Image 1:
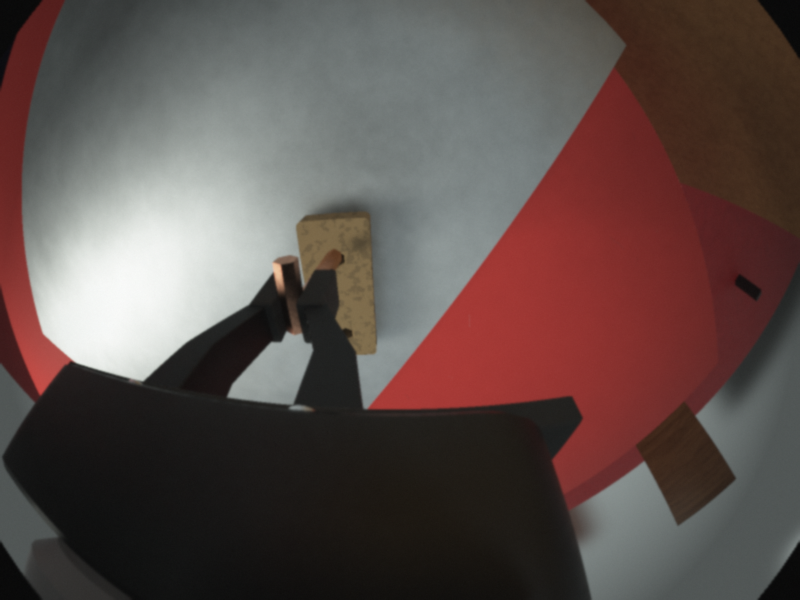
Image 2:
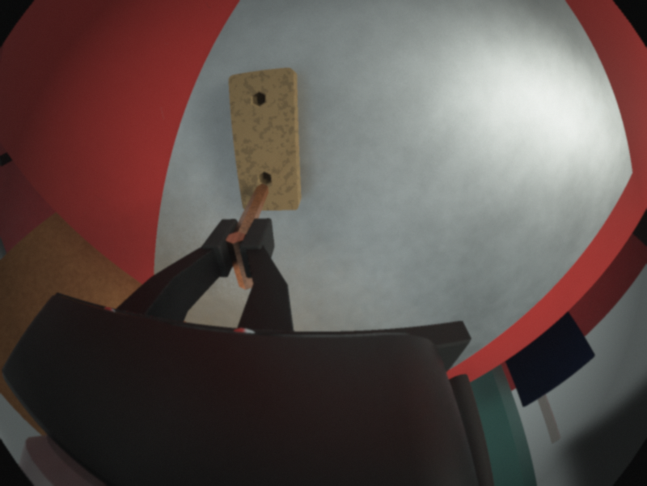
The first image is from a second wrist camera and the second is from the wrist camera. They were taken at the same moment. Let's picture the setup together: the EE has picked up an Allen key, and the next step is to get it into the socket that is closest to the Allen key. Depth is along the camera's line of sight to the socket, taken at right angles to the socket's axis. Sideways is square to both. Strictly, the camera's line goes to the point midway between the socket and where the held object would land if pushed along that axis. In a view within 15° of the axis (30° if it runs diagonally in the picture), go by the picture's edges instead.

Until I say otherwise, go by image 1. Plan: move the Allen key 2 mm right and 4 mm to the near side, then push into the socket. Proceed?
Not yet. That move goes the wrong way. Swing the Allen key's rear end 5 deg right, pivoting on its leading end. Move the Allen key 2 mm right and 4 mm to the far side. Then guide it straight in.
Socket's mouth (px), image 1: [337, 259]
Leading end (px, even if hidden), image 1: [334, 255]
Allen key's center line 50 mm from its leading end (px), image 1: [299, 312]
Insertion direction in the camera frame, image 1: [-0.06, -0.51, 0.86]
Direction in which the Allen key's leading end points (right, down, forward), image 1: [0.02, -0.48, 0.88]
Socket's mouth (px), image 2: [264, 178]
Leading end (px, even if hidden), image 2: [262, 189]
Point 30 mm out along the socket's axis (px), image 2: [247, 199]
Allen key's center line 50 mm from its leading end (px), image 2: [239, 240]
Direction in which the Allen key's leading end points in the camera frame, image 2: [-0.05, -0.57, 0.82]
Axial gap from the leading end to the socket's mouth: 6 mm
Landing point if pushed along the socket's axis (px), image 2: [265, 185]
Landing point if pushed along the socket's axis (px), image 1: [336, 251]
